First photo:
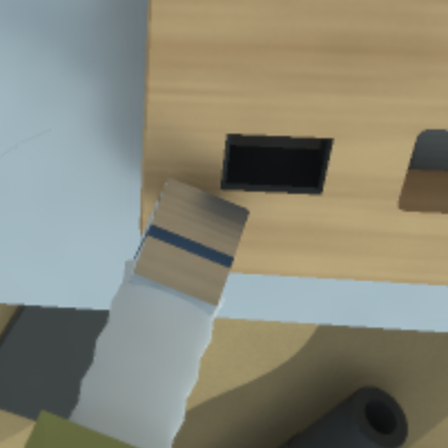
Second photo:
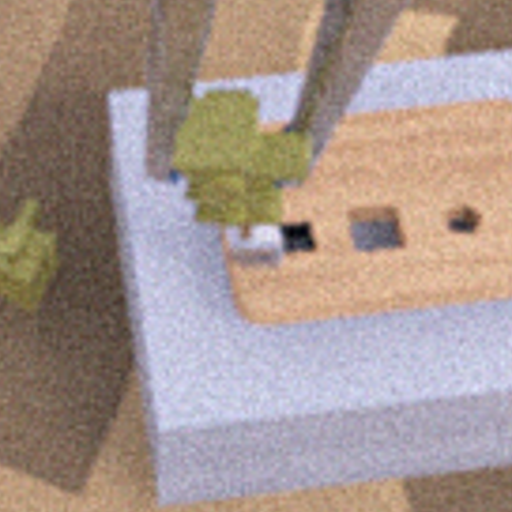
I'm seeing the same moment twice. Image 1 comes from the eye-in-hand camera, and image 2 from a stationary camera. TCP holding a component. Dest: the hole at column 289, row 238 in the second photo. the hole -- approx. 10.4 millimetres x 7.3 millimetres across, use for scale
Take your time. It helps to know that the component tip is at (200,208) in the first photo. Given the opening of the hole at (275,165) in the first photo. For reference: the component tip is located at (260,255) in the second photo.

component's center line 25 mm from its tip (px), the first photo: (134,396)
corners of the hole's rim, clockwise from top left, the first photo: (230,137), (328,142), (317,191), (225,186)
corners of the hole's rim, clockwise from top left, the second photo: (264,227), (308,222), (314,249), (269,254)
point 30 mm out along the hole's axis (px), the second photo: (298,164)
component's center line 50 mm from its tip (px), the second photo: (228,163)
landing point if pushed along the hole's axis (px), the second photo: (259,260)
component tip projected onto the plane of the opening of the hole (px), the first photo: (201,194)

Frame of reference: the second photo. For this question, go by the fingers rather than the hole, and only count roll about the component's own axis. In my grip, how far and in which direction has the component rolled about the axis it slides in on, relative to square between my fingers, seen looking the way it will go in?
8° clockwise

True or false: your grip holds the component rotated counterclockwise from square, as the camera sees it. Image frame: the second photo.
False

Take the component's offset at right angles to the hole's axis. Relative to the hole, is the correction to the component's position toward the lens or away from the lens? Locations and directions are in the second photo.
Away from the lens

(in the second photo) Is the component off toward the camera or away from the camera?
toward the camera

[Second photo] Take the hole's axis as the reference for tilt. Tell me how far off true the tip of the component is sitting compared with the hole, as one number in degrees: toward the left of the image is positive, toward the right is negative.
-9°

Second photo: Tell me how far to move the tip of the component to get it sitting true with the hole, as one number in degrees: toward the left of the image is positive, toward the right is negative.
9°

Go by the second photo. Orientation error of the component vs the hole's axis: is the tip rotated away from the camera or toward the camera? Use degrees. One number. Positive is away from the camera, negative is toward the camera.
11

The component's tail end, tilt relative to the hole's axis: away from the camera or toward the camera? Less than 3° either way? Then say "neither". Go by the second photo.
toward

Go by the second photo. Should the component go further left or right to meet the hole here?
right

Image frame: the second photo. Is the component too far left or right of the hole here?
left

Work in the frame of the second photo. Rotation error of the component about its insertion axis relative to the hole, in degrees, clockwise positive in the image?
+15

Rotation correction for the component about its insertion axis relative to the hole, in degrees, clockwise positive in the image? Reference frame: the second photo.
-15

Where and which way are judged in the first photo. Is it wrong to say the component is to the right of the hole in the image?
Yes
